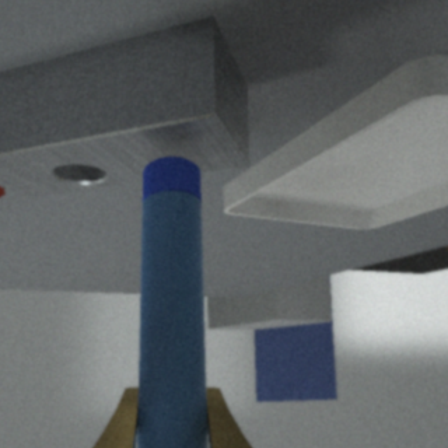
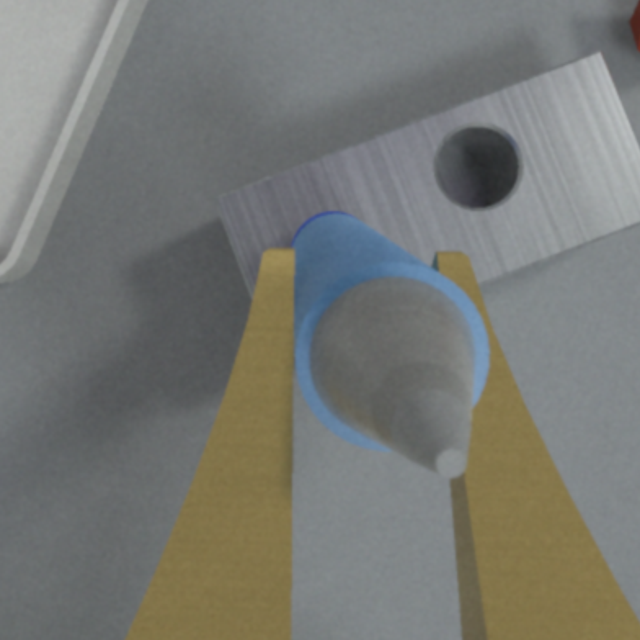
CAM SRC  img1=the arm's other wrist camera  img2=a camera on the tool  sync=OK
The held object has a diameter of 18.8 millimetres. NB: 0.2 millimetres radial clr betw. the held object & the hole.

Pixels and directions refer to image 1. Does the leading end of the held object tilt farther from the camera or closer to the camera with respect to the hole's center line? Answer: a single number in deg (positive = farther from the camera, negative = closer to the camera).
+11
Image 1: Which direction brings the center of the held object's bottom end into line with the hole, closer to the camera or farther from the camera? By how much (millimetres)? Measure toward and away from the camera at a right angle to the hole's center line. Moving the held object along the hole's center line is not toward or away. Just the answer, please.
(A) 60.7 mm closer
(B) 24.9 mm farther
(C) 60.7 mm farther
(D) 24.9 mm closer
B
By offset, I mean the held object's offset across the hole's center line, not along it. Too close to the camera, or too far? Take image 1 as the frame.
Too close.
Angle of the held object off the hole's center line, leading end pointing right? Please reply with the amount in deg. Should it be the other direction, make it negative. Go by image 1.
+1
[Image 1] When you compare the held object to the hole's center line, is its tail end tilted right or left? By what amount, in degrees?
1° left
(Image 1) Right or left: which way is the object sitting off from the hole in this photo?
right
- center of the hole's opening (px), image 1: (80,175)
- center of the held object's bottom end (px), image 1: (171,170)
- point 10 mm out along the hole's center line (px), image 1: (79,200)
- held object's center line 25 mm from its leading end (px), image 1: (172,240)
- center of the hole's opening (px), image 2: (478,166)
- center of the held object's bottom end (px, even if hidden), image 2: (332,252)
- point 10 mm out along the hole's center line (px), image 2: (489,157)
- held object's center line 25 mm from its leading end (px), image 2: (339,266)
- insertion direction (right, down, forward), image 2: [0.02, 0.04, 1.00]
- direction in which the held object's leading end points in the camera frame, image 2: [0.02, -0.15, 0.99]
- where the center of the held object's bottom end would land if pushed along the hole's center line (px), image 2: (330,255)
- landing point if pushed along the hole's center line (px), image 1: (171,151)
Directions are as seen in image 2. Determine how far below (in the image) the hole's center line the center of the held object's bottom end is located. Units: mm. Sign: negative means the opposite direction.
+20.8
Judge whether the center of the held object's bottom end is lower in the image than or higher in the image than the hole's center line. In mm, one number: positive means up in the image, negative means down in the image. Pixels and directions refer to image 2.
-20.8
